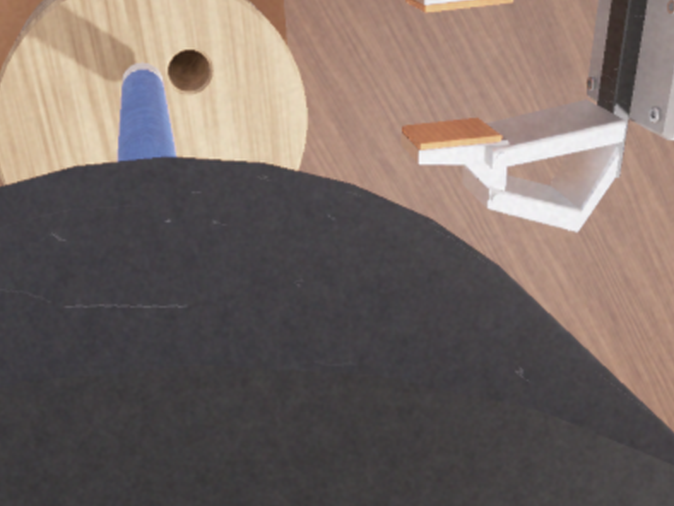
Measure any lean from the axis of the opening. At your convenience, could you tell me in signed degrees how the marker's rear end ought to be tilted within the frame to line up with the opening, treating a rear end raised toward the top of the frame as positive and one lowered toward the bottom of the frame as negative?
-4°
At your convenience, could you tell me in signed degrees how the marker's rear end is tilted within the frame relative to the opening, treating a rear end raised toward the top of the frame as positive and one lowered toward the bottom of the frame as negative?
+4°
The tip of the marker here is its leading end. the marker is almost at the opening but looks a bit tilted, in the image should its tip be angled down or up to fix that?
its tip should be angled up.
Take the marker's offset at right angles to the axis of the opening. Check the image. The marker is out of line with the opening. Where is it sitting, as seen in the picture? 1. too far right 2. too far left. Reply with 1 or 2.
2
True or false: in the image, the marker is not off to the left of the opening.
False
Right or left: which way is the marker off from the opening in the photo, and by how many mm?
Left, 16.9 mm
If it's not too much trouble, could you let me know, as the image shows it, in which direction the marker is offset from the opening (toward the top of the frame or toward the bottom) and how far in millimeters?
Toward the bottom of the frame, 1.8 mm
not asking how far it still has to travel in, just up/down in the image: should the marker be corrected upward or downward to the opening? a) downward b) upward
b
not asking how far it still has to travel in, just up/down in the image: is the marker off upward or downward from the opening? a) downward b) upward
a
